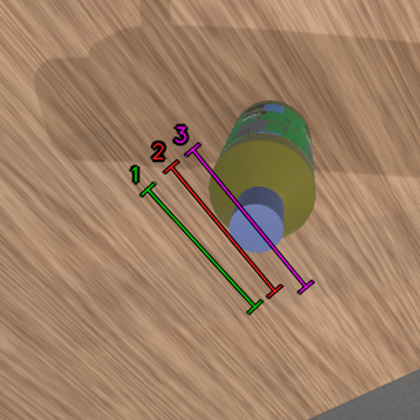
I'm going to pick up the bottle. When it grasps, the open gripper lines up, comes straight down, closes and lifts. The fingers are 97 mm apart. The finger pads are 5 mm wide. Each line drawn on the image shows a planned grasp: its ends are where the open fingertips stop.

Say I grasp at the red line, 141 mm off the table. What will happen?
The fingers miss it, and close on air.
